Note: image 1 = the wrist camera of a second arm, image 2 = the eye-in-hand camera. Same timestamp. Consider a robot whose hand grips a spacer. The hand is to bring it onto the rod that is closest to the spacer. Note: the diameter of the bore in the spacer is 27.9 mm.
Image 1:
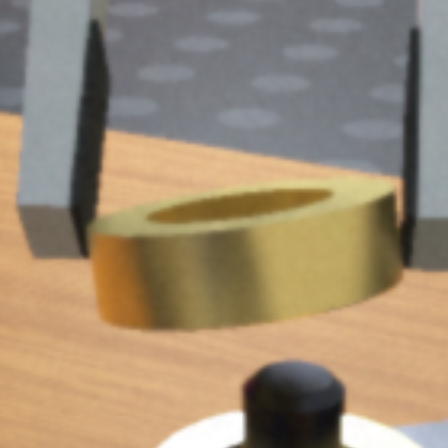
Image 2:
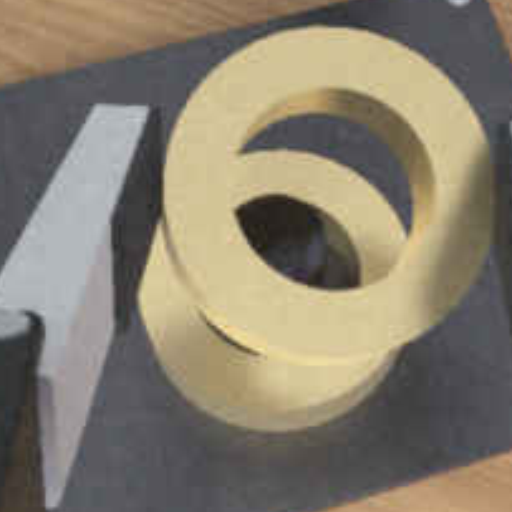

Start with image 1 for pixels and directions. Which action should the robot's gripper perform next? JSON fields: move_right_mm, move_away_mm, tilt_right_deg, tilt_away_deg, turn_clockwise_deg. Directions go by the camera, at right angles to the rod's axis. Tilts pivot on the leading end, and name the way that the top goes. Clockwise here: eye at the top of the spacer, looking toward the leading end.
{"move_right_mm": 6.7, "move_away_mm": -0.7, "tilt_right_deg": 8, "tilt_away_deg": -12, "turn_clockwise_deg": 0}
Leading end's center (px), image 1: (250, 294)
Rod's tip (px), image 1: (293, 377)
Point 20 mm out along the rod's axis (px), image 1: (297, 252)
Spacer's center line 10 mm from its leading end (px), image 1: (242, 227)
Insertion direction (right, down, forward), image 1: [0.00, 0.86, 0.51]
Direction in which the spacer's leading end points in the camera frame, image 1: [0.13, 0.94, 0.31]
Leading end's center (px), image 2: (319, 206)
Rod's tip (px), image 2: (274, 235)
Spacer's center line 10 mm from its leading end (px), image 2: (330, 192)
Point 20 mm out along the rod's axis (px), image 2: (271, 181)
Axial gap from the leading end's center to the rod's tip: 13.0 mm
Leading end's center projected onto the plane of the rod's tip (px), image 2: (318, 239)
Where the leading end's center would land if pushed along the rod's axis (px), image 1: (249, 374)
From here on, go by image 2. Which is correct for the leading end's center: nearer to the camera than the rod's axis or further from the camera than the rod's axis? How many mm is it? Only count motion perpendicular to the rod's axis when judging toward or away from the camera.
Nearer, 0.8 mm
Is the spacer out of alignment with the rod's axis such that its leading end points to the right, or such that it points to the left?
Left
